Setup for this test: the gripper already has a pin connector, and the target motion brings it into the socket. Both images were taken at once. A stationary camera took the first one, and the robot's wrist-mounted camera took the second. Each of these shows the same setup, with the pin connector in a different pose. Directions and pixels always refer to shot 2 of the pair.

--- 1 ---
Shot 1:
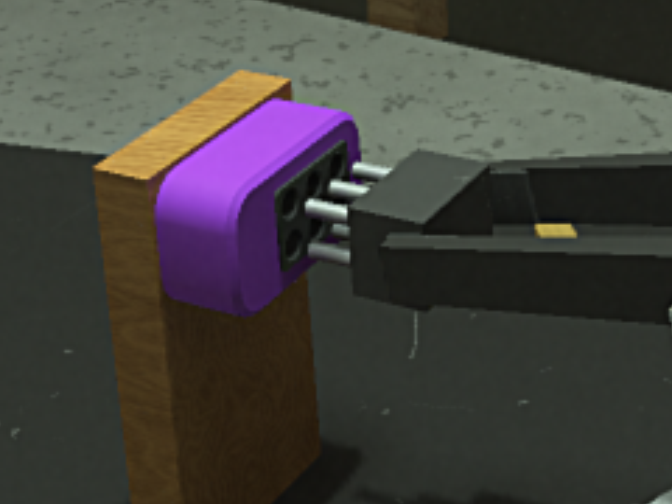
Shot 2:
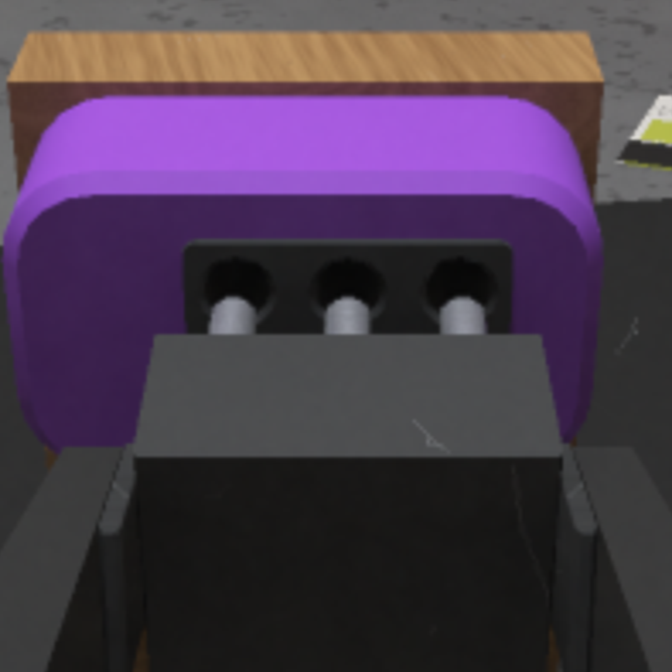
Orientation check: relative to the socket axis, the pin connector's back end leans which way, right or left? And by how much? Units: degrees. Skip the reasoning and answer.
0°
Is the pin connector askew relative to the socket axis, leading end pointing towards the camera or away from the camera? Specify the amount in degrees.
0°
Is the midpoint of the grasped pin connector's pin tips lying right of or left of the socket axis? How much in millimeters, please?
0.0 mm
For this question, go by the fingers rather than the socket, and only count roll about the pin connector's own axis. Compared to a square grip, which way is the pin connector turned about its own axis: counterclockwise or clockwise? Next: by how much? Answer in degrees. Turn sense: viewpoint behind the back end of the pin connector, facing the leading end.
0°
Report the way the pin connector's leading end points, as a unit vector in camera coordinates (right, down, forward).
[0.00, -0.53, 0.85]
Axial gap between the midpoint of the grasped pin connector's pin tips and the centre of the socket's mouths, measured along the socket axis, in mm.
5.9 mm

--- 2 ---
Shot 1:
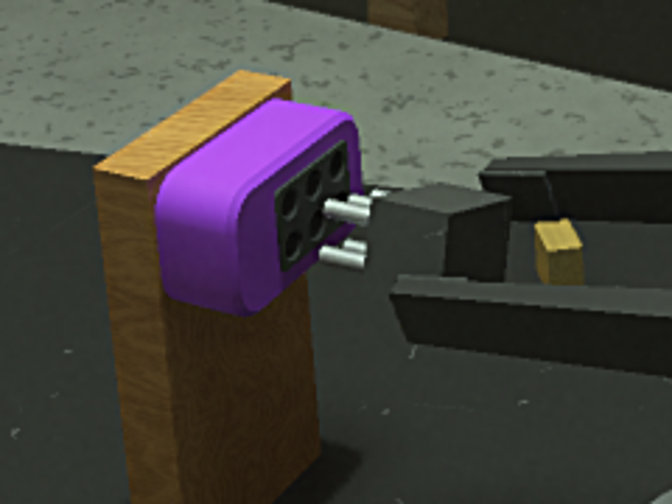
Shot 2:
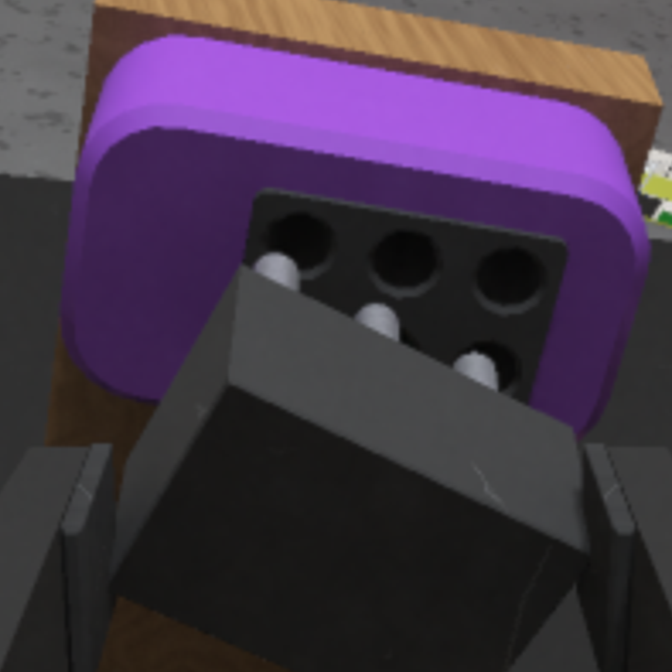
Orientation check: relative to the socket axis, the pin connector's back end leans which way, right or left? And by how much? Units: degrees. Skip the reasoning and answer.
0°
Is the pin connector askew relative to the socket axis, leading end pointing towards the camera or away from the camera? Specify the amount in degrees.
0°
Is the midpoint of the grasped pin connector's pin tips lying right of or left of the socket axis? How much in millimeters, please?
left, 5.2 mm
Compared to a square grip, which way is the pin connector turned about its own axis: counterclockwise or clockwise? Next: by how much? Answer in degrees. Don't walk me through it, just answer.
clockwise, 29°
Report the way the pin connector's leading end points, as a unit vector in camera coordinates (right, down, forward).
[0.00, -0.53, 0.85]
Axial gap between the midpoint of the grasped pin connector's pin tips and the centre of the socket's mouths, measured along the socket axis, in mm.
13.6 mm

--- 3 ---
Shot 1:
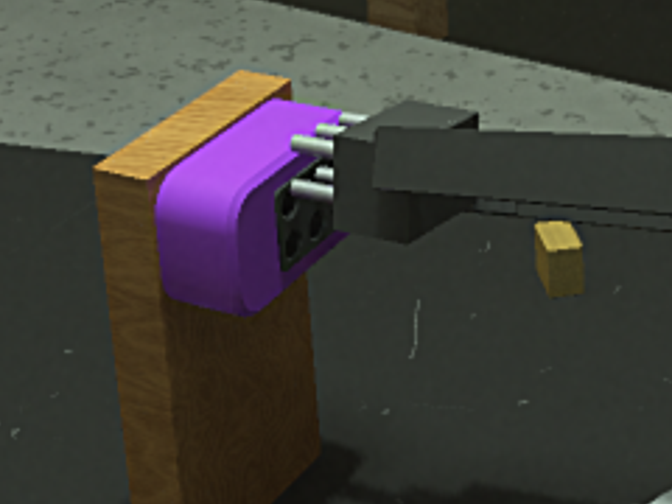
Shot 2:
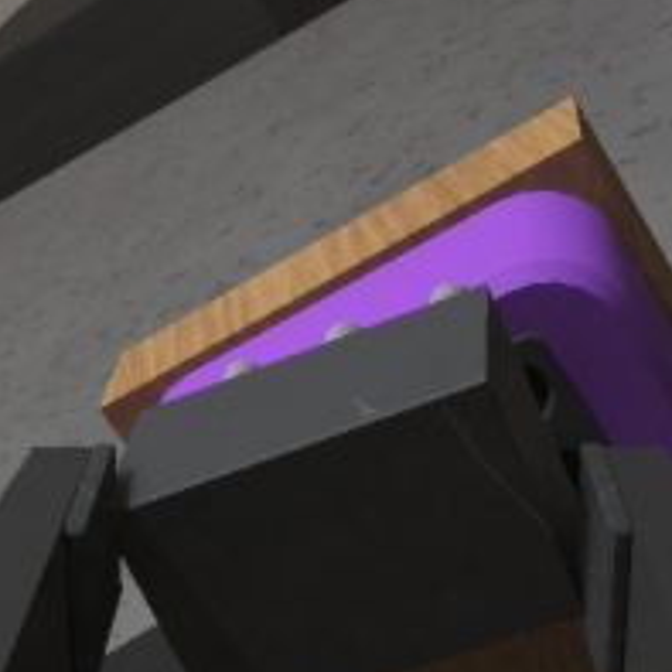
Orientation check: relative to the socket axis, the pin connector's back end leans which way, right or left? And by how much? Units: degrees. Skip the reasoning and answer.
left, 1°
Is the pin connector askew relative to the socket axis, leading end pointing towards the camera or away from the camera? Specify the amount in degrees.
away, 1°
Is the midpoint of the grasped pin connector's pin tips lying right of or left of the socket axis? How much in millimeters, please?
left, 9.4 mm
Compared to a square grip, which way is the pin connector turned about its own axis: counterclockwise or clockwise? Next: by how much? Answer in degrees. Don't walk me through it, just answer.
counterclockwise, 23°
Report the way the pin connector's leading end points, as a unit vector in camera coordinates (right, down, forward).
[0.07, -0.45, 0.89]
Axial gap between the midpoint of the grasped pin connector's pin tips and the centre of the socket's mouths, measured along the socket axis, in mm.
2.9 mm

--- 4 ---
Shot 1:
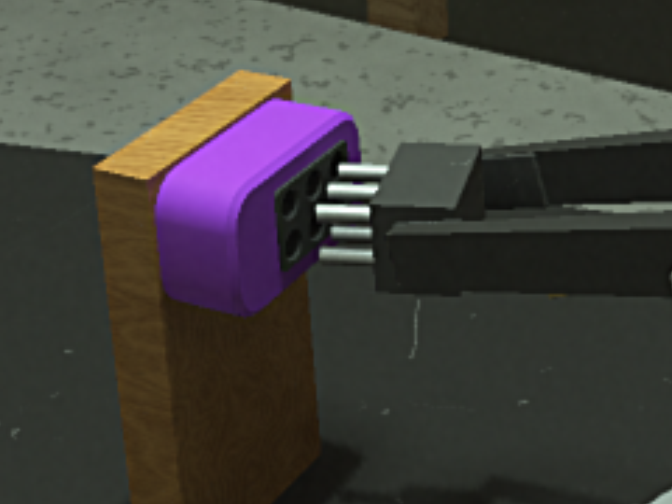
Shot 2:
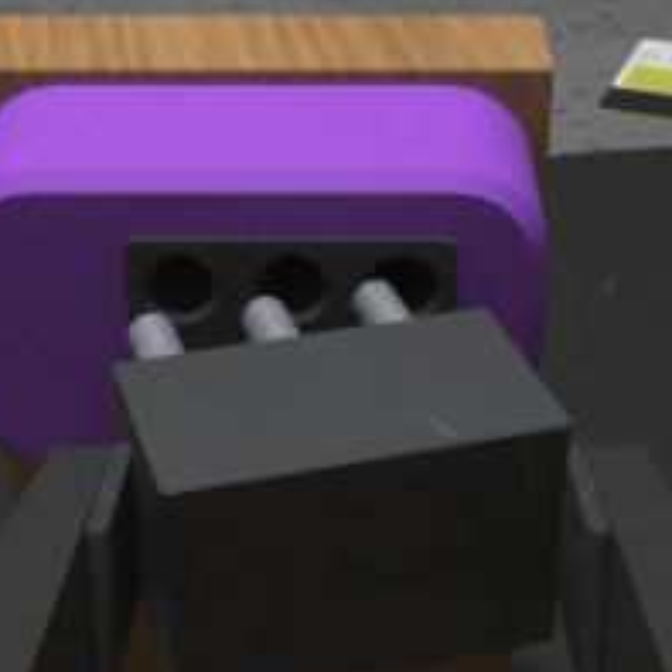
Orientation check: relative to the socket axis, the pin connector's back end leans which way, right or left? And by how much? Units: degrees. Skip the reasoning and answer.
right, 17°
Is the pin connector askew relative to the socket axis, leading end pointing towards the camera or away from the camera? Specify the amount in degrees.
away, 2°
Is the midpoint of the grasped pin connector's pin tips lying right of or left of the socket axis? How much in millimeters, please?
left, 2.7 mm
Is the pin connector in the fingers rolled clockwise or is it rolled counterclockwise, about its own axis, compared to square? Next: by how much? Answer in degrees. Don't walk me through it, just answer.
0°
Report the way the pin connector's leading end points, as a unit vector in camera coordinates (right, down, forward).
[-0.29, -0.53, 0.80]
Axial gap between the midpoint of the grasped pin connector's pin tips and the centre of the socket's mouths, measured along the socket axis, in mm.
6.6 mm

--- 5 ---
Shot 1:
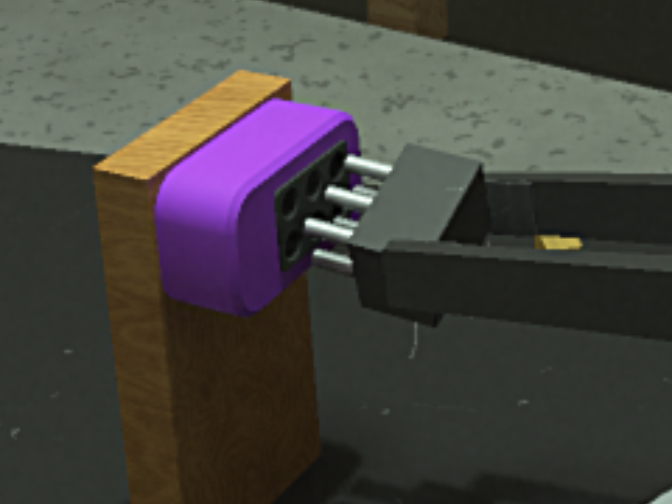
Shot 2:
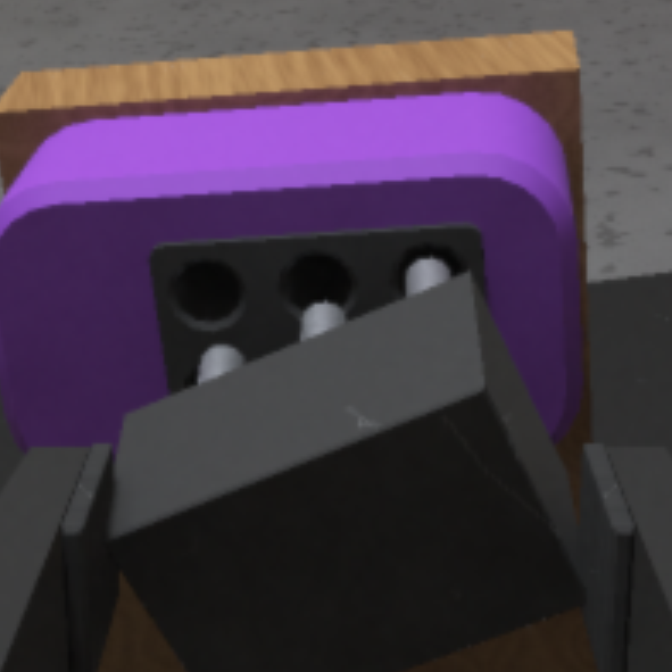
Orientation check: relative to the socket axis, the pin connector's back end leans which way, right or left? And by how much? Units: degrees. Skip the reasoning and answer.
right, 4°
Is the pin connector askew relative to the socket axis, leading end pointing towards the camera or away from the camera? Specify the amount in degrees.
towards, 4°
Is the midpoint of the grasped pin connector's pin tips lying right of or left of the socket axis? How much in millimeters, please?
right, 3.1 mm
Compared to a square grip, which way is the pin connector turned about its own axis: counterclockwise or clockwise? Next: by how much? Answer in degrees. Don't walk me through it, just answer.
counterclockwise, 25°
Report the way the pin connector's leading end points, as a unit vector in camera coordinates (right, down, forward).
[0.00, -0.53, 0.85]
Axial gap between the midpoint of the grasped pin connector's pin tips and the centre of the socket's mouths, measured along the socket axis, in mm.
3.4 mm
